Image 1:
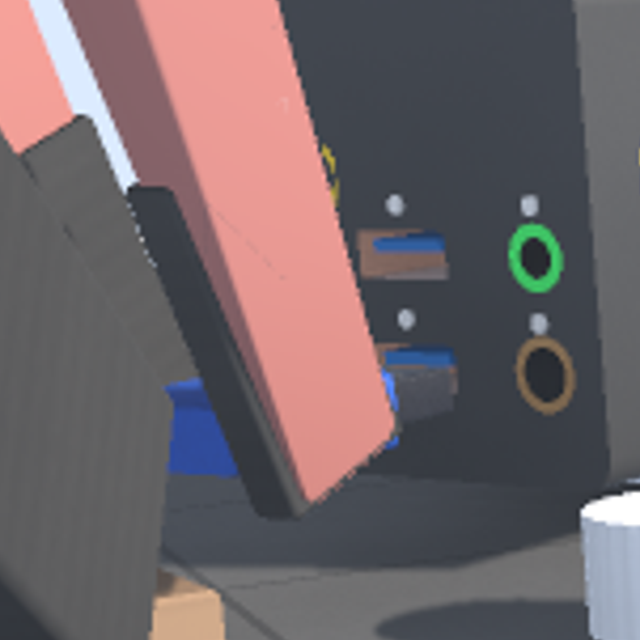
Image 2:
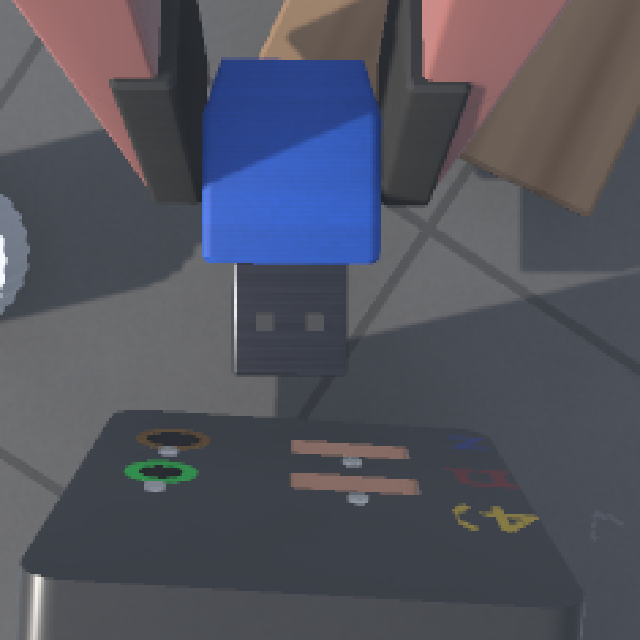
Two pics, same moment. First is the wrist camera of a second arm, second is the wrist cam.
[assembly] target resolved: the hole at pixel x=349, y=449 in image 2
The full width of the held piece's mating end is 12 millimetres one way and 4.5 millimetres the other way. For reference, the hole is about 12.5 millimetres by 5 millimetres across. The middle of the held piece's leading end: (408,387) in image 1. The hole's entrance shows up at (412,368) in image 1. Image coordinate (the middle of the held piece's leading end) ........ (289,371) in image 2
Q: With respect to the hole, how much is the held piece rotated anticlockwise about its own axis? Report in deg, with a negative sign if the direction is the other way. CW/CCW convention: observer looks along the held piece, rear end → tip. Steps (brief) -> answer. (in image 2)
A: Across its tip, its midline runs from (233,371) to (346,372)
Matched to the hole, that would run from (233,371) to (346,372)
So it's rolled about 0°
Answer: 0
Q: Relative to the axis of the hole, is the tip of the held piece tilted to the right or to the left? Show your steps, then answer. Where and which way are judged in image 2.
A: Tip at (289,371)
30 mm back along its center line: (292,89)
If it were straight, that would be at (308,90)
The difference has a component of 15.7 px to the left
At about 9.43 px/mm, that's 15.7 / 9.43 = 1.7 mm
Its rear end leans asin(1.7 / 30) = 3° that way, so its tip points to the right
Answer: Right
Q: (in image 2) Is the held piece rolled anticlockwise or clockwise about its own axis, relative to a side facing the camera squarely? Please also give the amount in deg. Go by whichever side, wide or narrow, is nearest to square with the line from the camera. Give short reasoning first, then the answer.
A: Across its tip, its midline runs from (233,371) to (346,372)
Square to the camera, that would run from (233,371) to (346,372)
So it's rolled about 0°
Answer: 0°
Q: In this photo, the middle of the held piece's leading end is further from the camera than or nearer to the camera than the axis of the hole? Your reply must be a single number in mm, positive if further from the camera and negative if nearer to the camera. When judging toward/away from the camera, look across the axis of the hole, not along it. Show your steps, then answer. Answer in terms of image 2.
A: Image 2: tip at (289,371), hole at (349,449)
Image 1: tip at (408,387), hole at (412,368)
Let g be the gap along the axis, d the offset away from image 2's camera, and s the offset to the right in image 2
s ≈ -6.9 mm
In image 2 it looks 7.6 mm out along the axis: 0.97 g + 0.26 d + 0.01 s = 7.6
In image 1 it looks 1.8 mm across the axis (down is positive): 0.98 d - 0.21 s = 1.8
Solving: g = 7.8 mm, d = 0.4 mm
Answer: 0.4
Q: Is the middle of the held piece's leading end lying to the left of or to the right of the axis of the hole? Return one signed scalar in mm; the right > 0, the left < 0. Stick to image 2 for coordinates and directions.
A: -6.9
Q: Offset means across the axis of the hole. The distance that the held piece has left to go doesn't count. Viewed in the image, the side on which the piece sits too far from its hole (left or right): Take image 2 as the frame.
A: Left
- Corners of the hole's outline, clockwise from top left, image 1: (368,343), (453,346), (457,393), (372,389)
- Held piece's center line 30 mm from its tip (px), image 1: (197,435)
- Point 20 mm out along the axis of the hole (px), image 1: (273,396)
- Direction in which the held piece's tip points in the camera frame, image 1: [0.50, -0.23, 0.84]
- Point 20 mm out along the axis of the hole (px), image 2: (362,262)
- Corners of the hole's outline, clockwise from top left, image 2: (291,440), (406,447), (410,460), (291,452)
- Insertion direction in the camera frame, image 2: [-0.06, 1.00, 0.04]
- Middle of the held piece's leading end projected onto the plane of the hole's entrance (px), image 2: (285,444)
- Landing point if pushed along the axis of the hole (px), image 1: (460,376)
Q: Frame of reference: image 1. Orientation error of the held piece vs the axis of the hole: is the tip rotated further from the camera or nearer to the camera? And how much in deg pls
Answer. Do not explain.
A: Further, 3°
